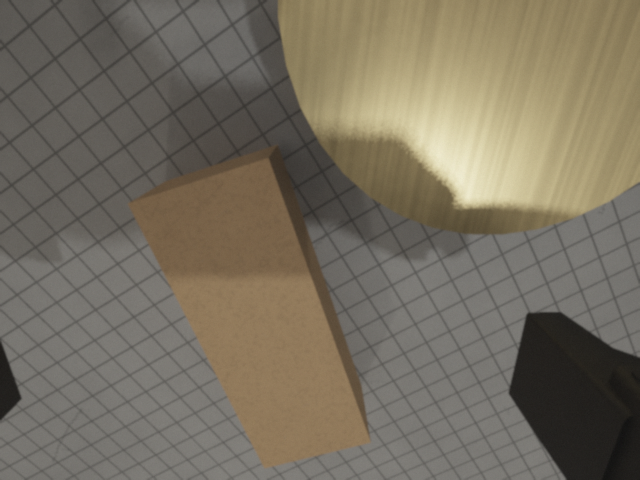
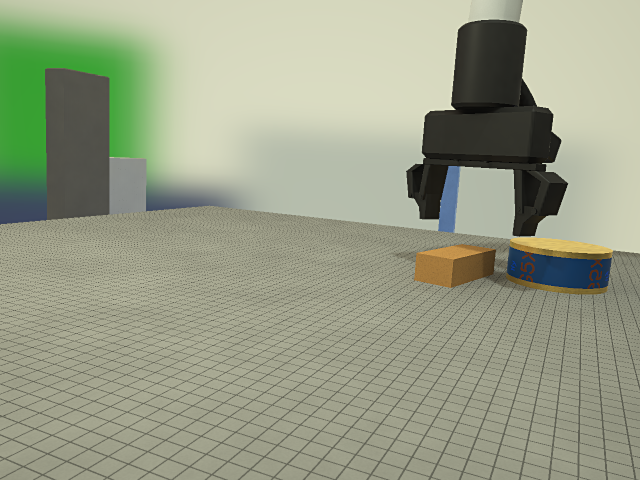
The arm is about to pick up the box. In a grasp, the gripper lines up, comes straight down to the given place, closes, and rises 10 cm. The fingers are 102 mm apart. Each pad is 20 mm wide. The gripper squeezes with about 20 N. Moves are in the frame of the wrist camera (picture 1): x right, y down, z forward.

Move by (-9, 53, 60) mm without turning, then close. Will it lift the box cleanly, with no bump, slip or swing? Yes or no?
No
